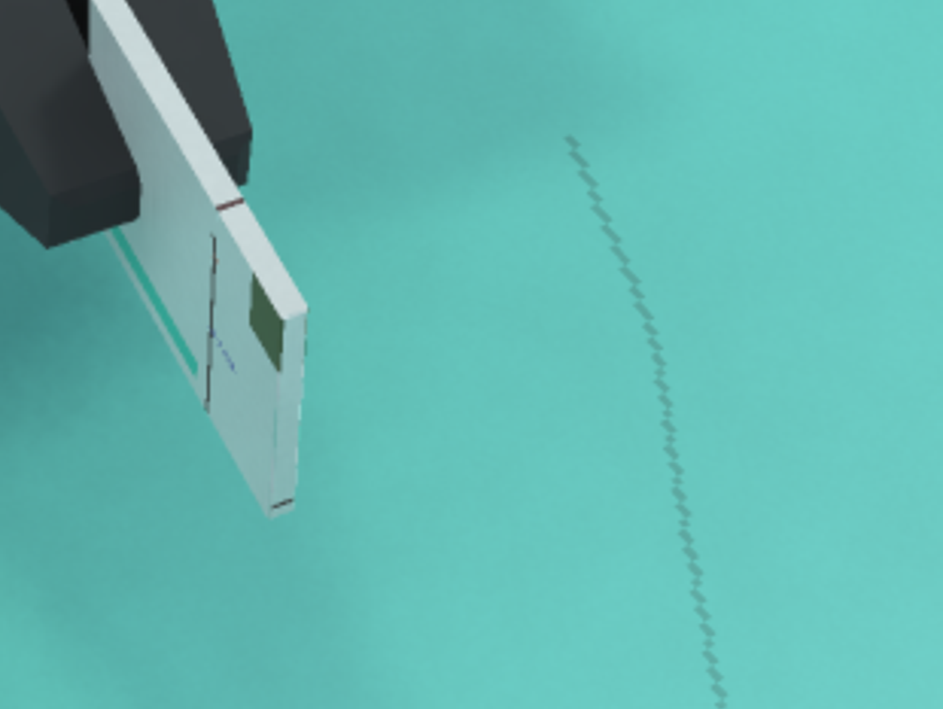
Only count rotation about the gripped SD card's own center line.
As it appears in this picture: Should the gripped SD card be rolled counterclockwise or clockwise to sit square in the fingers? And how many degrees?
Clockwise, 2 degrees
